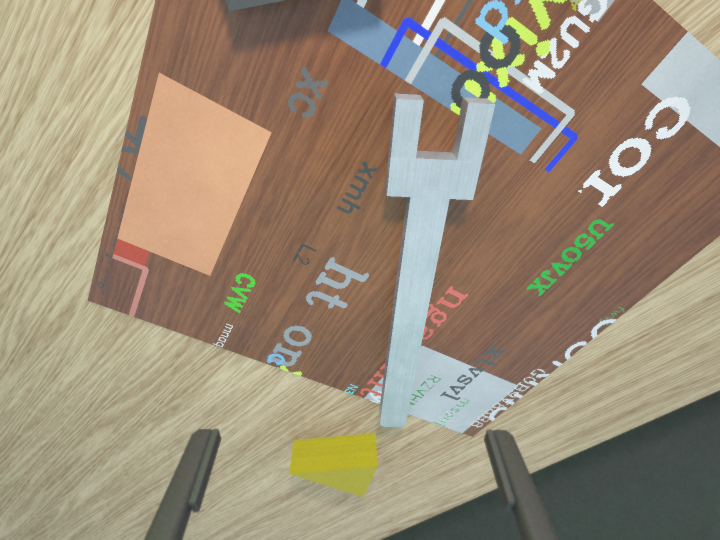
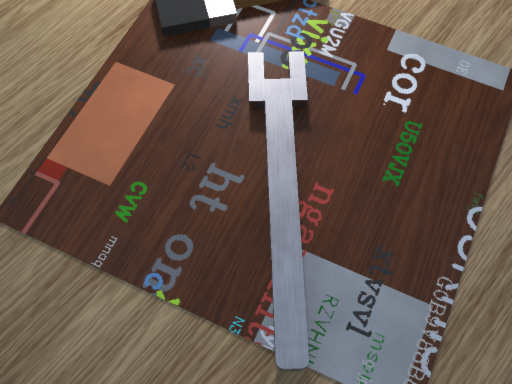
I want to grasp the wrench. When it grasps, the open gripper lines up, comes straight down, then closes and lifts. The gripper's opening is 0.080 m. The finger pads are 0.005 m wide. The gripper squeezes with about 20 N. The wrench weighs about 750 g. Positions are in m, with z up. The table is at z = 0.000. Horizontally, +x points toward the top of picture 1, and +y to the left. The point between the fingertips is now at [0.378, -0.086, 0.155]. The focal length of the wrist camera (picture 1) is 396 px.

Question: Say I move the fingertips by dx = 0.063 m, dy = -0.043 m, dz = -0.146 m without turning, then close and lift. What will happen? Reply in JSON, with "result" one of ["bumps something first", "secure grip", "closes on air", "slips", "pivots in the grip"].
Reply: {"result": "pivots in the grip"}

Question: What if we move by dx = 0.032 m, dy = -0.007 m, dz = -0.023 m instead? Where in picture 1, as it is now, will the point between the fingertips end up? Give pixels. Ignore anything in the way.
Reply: [374, 302]

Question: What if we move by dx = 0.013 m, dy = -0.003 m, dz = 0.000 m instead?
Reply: [362, 407]

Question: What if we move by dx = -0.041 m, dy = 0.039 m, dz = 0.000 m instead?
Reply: [247, 501]

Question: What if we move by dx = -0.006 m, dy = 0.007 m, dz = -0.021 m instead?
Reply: [332, 389]

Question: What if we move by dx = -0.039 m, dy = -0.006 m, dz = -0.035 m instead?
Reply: [368, 413]

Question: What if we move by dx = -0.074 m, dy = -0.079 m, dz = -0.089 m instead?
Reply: [487, 370]

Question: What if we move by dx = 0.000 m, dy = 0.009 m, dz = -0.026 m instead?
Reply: [329, 366]

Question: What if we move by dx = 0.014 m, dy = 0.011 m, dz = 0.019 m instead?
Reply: [308, 470]
